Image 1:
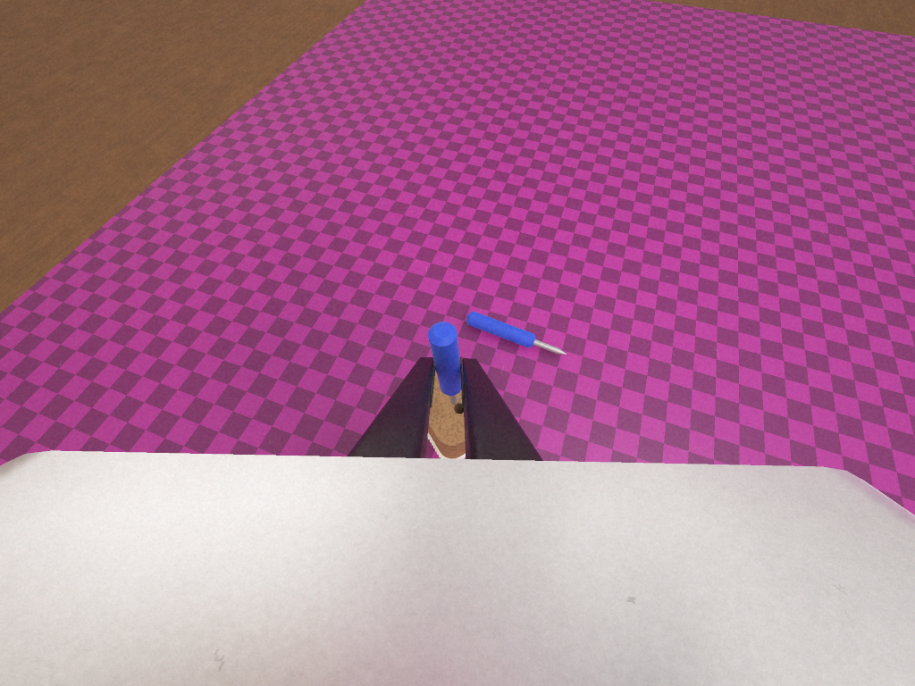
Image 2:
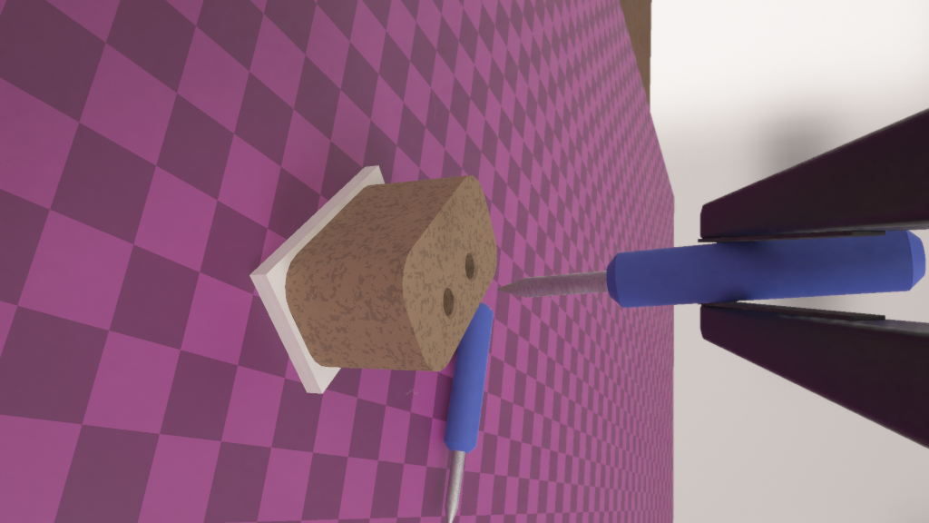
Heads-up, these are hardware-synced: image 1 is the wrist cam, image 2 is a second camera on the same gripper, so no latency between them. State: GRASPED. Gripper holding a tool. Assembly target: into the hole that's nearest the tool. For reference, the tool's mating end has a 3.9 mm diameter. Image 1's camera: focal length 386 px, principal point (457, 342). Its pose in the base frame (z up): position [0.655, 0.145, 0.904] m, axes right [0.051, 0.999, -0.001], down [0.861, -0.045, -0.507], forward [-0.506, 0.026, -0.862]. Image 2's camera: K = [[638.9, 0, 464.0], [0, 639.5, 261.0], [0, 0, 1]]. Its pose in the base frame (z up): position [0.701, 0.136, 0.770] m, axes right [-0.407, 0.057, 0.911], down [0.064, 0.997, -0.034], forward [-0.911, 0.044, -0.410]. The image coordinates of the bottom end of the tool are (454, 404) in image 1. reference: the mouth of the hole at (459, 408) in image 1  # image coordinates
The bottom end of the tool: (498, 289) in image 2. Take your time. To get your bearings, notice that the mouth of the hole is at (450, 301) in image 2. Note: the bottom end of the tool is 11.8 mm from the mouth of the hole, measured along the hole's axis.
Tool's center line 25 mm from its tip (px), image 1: (451, 383)
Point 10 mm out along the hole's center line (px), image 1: (459, 400)
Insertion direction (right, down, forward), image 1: [0.00, 0.51, 0.86]
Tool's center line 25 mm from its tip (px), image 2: (628, 279)
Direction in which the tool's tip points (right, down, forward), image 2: [-0.91, 0.09, 0.41]
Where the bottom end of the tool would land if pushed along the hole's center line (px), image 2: (444, 290)
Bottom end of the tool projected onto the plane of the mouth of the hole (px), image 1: (454, 413)

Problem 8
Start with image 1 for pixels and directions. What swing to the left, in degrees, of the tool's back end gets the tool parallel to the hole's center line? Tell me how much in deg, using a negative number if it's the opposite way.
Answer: -3

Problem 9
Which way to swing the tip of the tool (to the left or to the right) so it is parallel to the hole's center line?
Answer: Left

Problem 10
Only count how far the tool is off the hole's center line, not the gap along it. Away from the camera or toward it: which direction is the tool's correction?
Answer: Away from the camera.

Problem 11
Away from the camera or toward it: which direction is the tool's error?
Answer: Toward the camera.

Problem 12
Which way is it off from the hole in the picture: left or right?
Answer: Left
